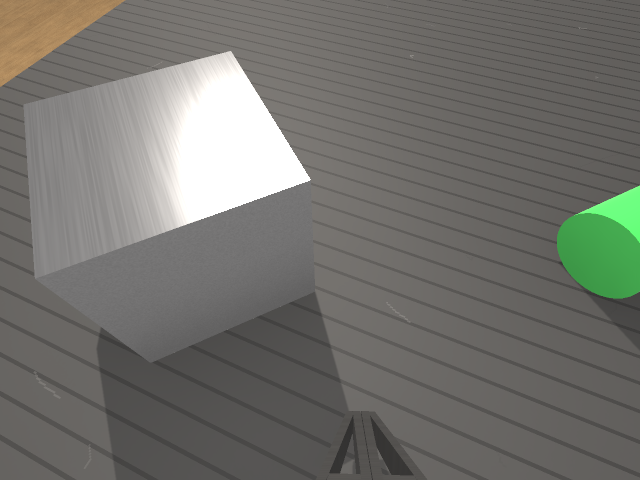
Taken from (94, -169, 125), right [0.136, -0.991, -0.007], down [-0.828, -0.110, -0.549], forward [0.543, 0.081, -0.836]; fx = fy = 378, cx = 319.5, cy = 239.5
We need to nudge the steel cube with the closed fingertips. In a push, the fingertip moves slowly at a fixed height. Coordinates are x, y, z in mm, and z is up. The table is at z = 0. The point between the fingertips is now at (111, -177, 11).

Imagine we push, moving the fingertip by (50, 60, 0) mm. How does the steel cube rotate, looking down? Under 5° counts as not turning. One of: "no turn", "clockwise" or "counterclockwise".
no turn
